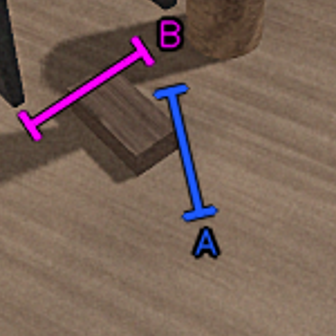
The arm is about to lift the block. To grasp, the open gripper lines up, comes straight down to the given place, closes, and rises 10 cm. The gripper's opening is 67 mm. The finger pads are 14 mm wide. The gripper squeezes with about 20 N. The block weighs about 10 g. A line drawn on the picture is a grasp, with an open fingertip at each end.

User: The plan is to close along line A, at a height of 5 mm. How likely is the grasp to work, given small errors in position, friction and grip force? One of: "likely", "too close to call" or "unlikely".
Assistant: unlikely
